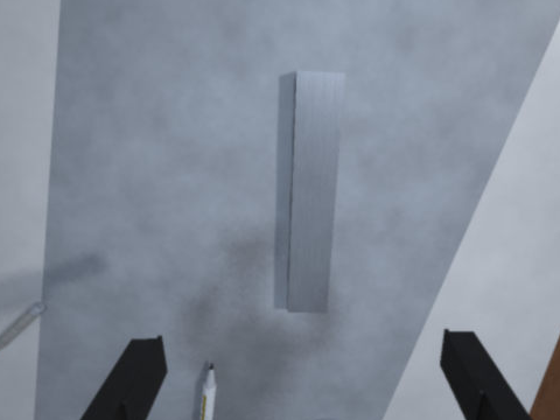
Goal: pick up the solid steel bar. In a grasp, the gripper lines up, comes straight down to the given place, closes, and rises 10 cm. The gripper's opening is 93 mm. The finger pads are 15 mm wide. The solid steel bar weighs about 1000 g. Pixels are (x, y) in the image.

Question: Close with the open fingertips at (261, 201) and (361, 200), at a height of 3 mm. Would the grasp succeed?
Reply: Yes
